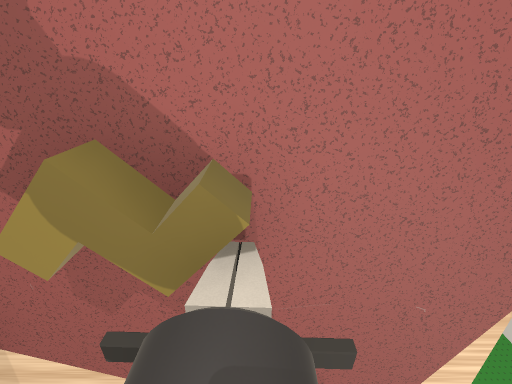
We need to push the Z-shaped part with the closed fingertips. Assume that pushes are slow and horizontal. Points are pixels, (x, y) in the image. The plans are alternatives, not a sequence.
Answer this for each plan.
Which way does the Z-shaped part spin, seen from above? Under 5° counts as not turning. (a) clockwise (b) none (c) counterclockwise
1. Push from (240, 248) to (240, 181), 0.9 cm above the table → c
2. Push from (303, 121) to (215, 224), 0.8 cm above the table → a
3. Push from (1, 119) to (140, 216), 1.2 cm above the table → b
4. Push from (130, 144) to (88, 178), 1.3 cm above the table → c
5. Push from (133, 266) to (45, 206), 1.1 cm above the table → a
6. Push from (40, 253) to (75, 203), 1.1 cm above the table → a
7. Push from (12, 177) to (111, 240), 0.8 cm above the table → c
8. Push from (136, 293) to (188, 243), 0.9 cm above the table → c
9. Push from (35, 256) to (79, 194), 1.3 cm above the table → a
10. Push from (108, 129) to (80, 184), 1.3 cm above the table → c
